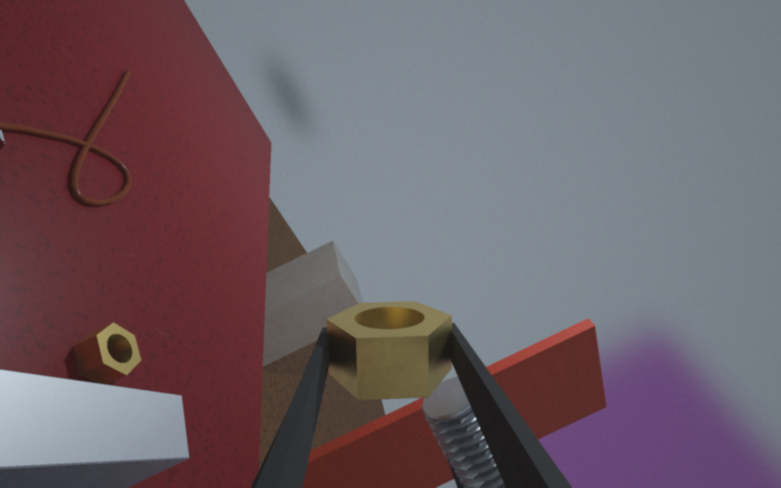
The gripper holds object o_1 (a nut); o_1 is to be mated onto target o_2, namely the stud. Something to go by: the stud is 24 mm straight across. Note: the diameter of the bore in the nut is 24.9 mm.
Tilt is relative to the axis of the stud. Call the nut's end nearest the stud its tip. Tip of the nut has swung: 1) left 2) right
1
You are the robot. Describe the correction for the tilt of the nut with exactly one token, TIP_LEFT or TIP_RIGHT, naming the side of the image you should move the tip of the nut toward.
TIP_RIGHT
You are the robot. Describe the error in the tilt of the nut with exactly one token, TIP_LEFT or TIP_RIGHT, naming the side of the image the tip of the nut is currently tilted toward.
TIP_LEFT
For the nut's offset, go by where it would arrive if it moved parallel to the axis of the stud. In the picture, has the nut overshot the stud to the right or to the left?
It has overshot to the left.
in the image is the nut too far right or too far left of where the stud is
too far left
